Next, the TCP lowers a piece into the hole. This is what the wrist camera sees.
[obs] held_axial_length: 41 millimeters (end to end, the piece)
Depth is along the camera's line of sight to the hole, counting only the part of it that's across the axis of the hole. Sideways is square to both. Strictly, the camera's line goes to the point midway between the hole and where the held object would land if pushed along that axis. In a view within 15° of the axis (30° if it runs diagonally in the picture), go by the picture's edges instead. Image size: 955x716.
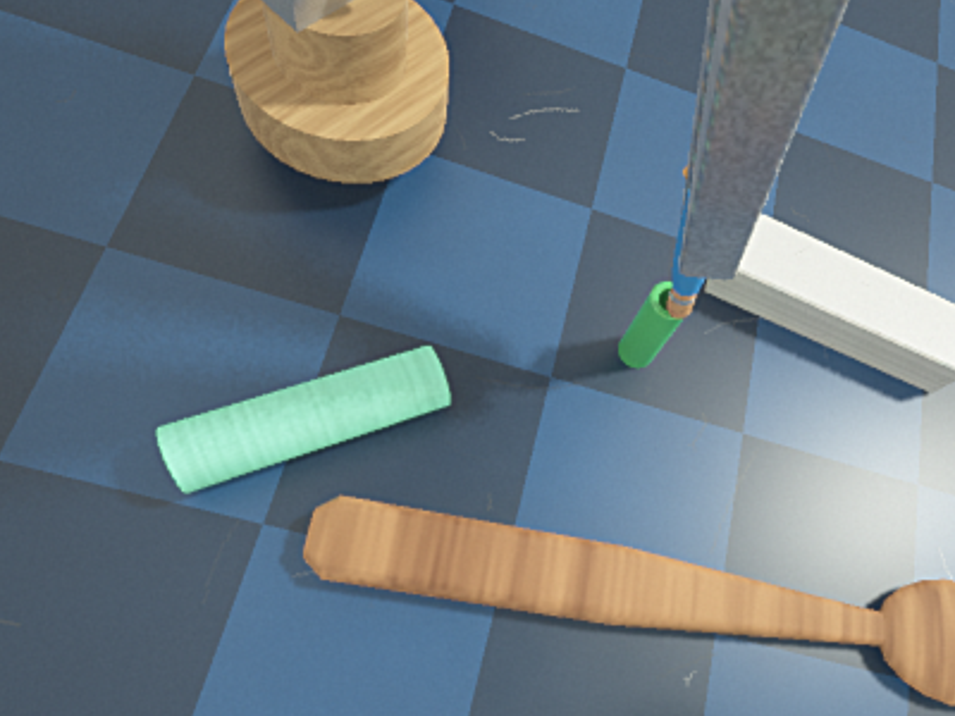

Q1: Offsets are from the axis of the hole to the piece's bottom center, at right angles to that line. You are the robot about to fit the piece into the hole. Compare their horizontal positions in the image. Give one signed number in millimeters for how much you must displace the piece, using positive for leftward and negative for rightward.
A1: +2.5 mm
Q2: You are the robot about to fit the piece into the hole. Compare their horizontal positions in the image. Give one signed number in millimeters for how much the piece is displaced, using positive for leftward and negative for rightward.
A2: -2.5 mm
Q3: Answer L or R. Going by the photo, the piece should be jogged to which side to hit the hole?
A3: L
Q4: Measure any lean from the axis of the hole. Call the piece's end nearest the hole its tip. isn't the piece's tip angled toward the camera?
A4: yes
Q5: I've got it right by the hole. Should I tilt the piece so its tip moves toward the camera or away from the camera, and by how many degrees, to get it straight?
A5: Tip away from the camera, 8°
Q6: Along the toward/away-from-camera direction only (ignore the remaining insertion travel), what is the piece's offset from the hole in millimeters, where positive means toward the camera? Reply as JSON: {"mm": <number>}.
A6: {"mm": 2.0}
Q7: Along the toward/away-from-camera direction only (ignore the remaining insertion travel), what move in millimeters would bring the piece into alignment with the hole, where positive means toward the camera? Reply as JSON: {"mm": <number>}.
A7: {"mm": -2.0}
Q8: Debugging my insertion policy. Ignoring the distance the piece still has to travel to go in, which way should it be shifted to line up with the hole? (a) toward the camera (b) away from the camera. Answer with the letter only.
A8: b
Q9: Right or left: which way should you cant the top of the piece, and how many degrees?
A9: Right, 14 degrees
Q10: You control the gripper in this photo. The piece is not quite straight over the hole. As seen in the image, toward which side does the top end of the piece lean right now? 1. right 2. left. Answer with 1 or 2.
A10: 2
